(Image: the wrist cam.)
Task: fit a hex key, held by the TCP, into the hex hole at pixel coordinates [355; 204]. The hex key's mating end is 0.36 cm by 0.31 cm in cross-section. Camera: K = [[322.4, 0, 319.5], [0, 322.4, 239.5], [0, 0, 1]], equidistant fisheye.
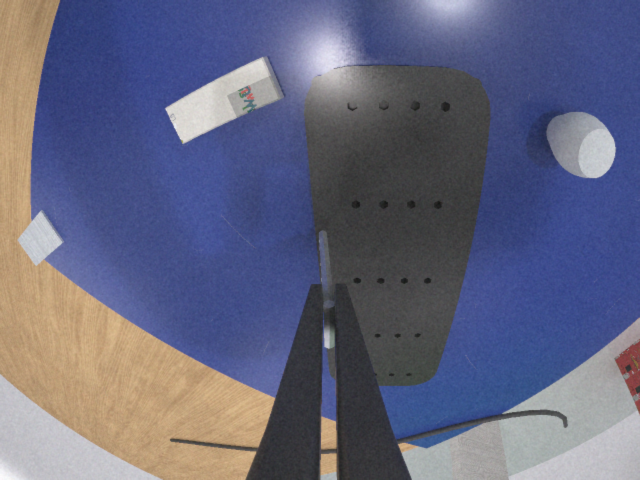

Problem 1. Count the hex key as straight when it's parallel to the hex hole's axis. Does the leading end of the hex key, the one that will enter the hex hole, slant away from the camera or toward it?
away
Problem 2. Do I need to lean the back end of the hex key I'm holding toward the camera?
No.
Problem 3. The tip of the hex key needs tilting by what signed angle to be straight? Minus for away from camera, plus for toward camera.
+4°
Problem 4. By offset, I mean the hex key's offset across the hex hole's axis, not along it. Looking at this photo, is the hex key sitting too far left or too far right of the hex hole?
It's sitting too far left.
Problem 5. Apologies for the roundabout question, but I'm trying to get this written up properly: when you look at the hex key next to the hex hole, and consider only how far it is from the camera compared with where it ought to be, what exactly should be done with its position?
Move it closer to the camera
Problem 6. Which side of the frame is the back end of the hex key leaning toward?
Right
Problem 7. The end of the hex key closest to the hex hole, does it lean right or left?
It leans left.
